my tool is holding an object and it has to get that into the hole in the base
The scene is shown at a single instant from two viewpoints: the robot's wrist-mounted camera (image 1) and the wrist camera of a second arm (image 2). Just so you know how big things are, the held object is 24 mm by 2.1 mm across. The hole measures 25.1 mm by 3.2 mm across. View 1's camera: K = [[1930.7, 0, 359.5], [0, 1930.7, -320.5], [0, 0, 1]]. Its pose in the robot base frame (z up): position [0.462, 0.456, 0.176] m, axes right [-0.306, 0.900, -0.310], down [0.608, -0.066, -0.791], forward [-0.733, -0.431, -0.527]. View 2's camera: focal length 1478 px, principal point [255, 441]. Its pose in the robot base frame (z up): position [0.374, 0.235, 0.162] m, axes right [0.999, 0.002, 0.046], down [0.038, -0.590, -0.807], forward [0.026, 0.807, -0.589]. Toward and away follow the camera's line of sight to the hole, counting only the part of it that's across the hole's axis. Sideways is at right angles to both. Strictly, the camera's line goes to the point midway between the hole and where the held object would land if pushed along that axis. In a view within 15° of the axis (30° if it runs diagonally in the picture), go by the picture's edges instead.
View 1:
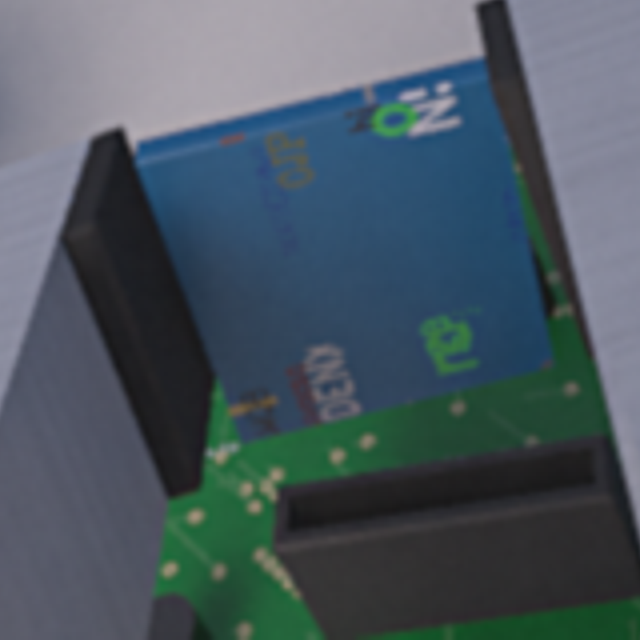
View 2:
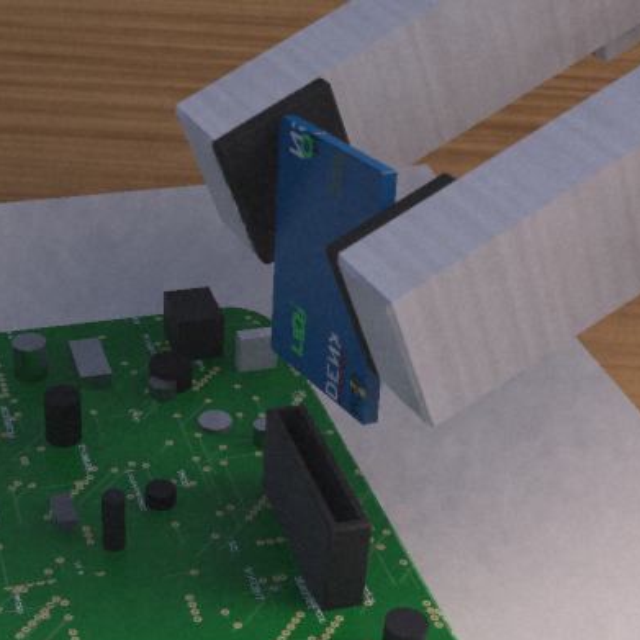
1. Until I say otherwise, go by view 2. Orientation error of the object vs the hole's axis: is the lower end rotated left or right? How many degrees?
Right, 1.4°
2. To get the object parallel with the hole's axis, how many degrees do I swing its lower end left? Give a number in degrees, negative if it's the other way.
+1.4
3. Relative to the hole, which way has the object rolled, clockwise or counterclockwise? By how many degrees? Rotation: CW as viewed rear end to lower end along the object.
Counterclockwise, 10.5°
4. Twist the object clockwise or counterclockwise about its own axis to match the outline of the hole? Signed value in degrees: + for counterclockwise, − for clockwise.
-10.5
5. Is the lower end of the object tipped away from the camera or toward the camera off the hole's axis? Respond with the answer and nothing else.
Toward
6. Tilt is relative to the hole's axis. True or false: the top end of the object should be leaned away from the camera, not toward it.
False
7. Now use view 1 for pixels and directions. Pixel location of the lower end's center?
[396, 394]
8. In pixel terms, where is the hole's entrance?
[438, 490]
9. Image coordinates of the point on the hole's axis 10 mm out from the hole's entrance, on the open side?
[400, 414]
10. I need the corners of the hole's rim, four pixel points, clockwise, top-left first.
[288, 495], [592, 446], [595, 484], [285, 532]
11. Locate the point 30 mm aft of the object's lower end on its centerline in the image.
[319, 127]
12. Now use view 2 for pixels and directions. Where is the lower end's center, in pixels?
[321, 385]
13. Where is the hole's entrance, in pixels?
[316, 462]
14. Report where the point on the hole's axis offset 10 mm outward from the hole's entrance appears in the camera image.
[322, 401]
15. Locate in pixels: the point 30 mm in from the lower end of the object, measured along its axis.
[334, 158]
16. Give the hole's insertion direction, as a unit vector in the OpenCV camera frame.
[-0.05, 0.81, 0.59]
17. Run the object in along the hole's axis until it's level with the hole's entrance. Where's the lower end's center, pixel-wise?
[314, 461]
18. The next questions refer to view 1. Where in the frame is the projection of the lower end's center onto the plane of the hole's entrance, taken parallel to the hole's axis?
[443, 487]
